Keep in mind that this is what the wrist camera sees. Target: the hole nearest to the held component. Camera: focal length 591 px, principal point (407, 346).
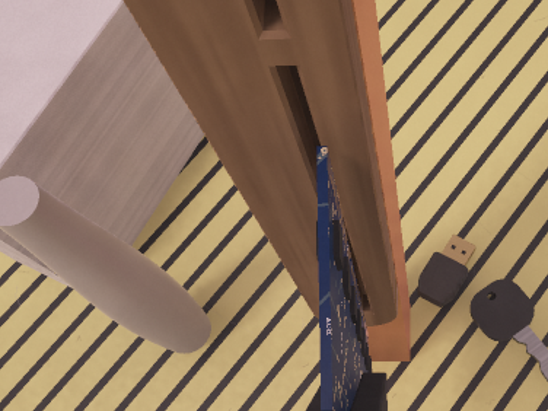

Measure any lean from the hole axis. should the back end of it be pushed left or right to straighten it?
left
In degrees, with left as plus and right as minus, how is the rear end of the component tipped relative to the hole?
-3°
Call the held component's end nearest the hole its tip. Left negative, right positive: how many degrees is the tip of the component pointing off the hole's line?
-3°
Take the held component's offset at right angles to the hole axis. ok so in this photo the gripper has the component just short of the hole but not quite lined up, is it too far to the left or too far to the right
too far to the right
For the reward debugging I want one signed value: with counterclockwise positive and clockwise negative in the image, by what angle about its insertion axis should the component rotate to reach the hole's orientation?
2°
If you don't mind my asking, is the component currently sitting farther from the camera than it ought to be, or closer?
farther
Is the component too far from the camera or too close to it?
Too far from the camera, by 13 mm.
